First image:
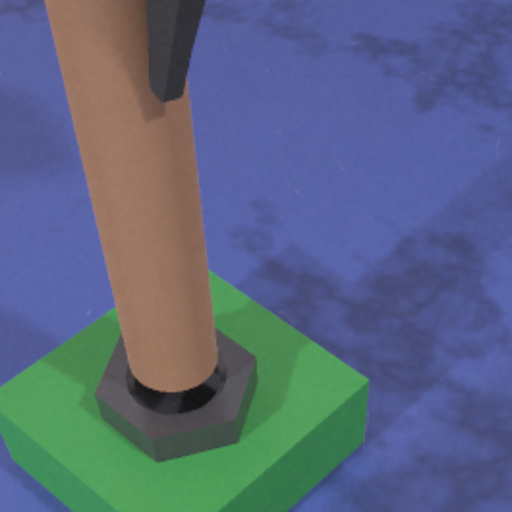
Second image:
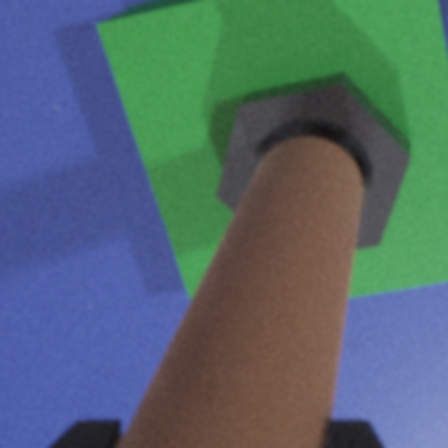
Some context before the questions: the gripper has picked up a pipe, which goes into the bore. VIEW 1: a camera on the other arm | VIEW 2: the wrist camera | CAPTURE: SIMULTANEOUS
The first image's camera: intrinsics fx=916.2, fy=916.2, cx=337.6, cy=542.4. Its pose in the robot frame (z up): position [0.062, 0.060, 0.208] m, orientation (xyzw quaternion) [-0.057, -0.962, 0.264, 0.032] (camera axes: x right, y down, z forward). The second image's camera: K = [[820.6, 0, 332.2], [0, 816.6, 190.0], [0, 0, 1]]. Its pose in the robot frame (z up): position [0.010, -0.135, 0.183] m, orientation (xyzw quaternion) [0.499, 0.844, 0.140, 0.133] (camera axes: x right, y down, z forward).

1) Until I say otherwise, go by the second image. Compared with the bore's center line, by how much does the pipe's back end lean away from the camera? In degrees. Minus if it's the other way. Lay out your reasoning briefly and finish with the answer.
If it were straight, the pipe would be seen about 23° from end-on
It's seen about 22° from end-on
Its back end leans 23 - 22 = 1° nearer to the camera, so its tip points further from the camera
=> -1
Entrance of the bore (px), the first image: (176, 375)
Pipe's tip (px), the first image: (173, 357)
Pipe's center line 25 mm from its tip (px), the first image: (162, 291)
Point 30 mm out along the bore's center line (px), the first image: (162, 297)
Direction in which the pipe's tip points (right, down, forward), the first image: [-0.04, 0.51, 0.86]
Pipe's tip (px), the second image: (308, 188)
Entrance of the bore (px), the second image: (311, 177)
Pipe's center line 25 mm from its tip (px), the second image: (294, 234)
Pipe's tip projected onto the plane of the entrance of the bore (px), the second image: (311, 177)
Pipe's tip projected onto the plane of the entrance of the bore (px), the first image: (176, 375)
